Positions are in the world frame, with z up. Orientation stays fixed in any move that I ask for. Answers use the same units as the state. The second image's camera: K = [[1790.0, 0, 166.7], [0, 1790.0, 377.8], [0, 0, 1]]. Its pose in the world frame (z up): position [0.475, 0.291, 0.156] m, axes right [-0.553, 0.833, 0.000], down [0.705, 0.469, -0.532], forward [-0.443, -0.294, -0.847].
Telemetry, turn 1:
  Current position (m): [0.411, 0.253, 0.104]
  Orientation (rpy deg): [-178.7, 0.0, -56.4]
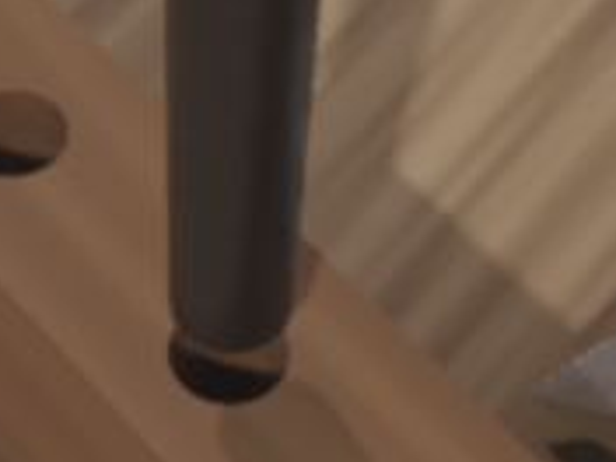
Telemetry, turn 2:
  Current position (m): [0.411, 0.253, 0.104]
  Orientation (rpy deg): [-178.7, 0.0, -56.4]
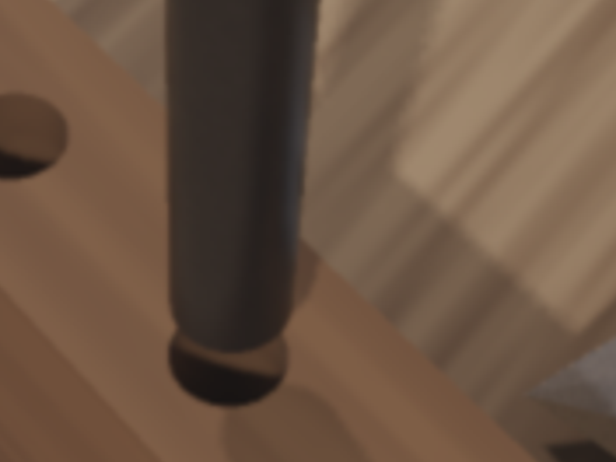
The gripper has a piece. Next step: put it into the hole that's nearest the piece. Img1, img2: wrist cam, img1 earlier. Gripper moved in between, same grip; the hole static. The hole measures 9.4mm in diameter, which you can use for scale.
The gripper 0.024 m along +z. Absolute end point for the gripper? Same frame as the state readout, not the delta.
[0.411, 0.253, 0.128]
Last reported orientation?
[-178.7, 0.0, -56.4]
